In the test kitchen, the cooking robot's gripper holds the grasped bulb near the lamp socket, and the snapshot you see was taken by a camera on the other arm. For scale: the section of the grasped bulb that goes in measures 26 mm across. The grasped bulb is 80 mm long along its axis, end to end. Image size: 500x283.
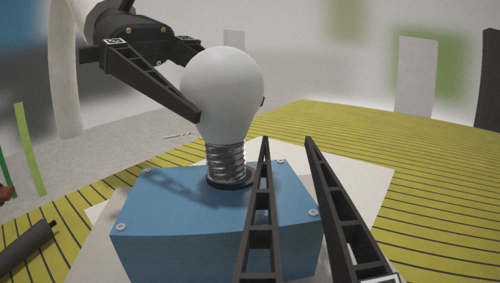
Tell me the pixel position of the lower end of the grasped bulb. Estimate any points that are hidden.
[226, 175]
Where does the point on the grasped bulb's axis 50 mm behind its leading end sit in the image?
[222, 98]
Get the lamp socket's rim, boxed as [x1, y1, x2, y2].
[211, 165, 252, 184]
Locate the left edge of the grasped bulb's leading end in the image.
[208, 176]
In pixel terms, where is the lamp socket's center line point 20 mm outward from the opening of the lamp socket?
[230, 146]
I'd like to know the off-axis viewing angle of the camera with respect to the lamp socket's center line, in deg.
62°
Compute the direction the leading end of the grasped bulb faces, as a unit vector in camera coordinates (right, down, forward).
[0.02, 0.94, 0.33]
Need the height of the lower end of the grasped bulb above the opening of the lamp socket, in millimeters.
1.2 mm
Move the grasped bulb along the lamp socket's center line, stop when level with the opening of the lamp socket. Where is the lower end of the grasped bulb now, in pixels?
[226, 176]
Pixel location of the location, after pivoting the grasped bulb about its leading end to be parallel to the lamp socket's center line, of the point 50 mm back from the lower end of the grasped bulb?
[222, 98]
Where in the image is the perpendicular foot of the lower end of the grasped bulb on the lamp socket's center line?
[231, 172]
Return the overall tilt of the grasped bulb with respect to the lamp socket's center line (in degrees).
0°
